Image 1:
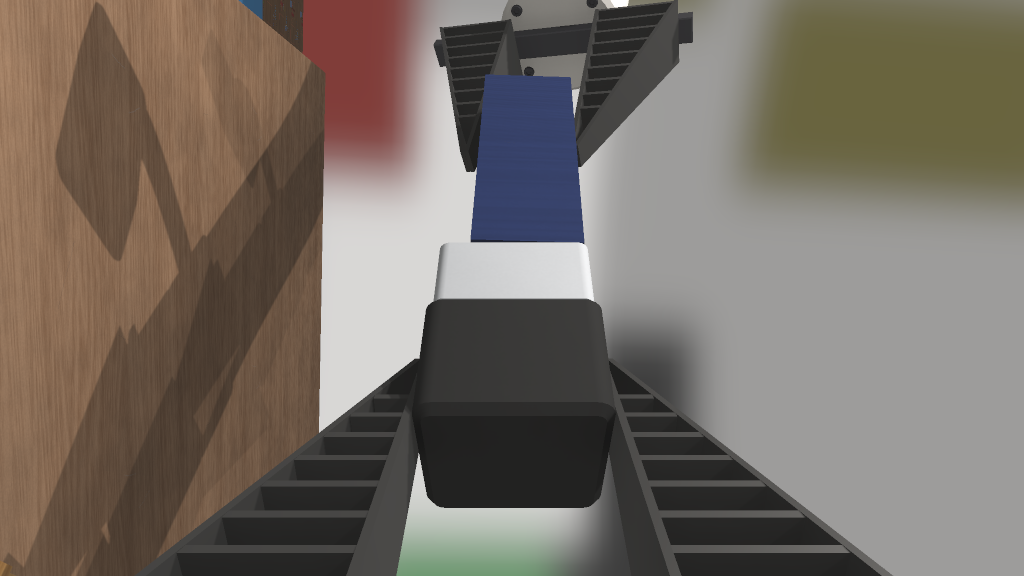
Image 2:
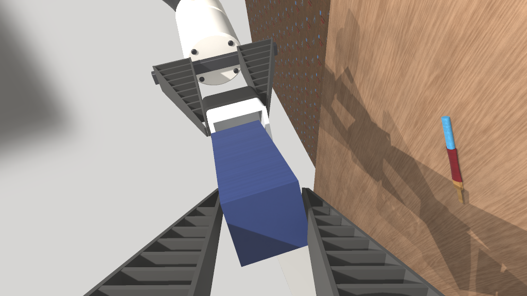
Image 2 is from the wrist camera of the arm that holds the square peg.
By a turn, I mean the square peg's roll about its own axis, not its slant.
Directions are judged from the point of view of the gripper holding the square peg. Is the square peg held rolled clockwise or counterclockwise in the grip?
counterclockwise
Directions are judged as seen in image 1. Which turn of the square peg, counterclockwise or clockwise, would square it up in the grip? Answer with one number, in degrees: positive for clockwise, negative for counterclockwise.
-13
